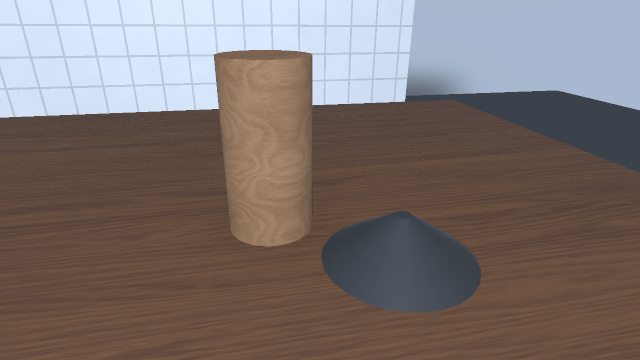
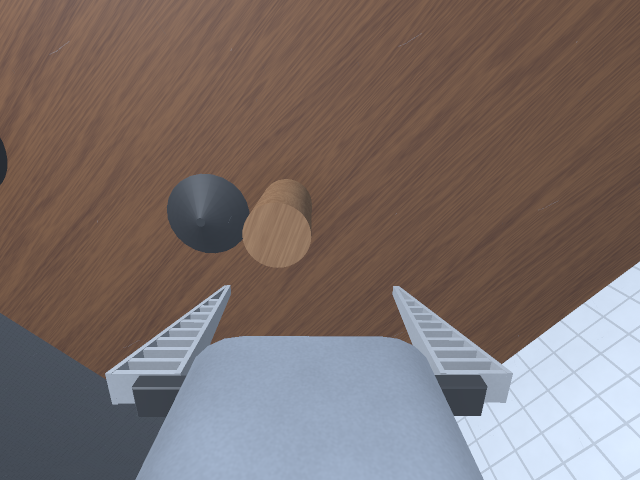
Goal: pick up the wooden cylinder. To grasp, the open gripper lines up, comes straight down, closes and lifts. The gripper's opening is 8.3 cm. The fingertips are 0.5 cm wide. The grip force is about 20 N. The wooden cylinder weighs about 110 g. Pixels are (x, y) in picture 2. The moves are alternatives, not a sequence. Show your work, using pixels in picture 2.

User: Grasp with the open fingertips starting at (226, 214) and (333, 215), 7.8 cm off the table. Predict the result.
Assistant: Way in: clear.
The fingers overlap it by 2.1 cm from their tips.
Width at the pads: 4.7 cm
Once gripped, the pads press on it about 15° from head-on.
Weight: about 110 g
Center of mass: (282, 217), 1.1 cm horizontally from the middle of where it's gripped
The pads can hold that.
Answer: It's held firmly, and lifts cleanly.

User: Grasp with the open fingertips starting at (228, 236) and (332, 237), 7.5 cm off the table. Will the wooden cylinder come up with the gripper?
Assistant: Way in: clear.
The fingers overlap it by 2.4 cm from their tips.
Width at the pads: 4.7 cm
Once gripped, the pads press on it about 15° from head-on.
Weight: about 110 g
Center of mass: (282, 217), 0.9 cm horizontally from the middle of where it's gripped
The pads can hold that.
Answer: Yes

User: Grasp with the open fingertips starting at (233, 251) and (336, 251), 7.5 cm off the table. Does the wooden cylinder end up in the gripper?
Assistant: Way in: clear.
The fingers overlap it by 2.5 cm from their tips.
They meet a corner or a slope.
That's too steep for friction to hold.
Answer: No.
